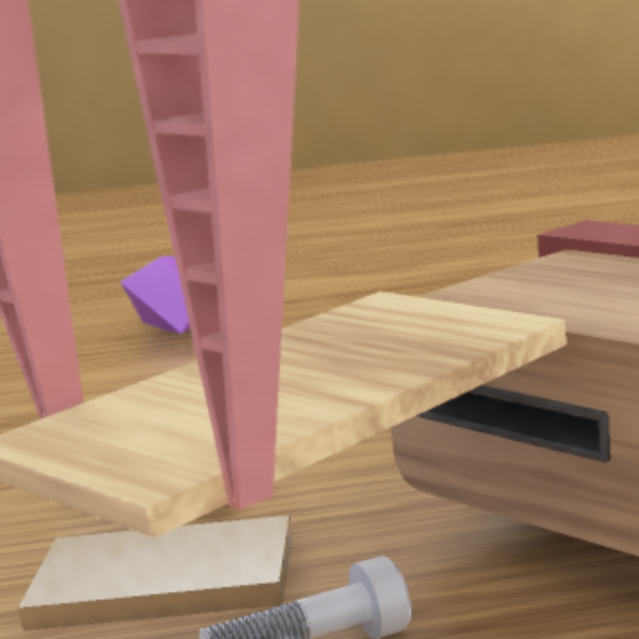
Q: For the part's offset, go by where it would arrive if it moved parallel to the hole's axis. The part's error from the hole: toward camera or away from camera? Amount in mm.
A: Toward camera, 8.2 mm.
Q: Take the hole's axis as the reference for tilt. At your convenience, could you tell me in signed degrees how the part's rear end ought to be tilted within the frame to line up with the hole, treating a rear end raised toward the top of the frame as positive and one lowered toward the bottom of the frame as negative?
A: +3°
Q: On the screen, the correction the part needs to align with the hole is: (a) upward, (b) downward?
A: (b) downward
